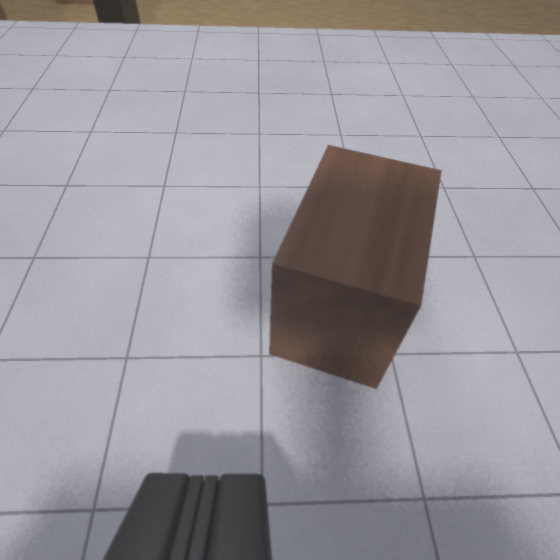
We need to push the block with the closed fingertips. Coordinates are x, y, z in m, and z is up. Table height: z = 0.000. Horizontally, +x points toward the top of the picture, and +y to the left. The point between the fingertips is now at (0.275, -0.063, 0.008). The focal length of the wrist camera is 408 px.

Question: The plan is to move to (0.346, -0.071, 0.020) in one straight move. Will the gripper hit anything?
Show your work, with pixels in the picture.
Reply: Path of the gripper's tip: (205, 500) to (263, 184)
Height above the table: 0.008 m to 0.020 m
After 0.030 m, a finger hits the block at (282, 316).
Answer: Yes.
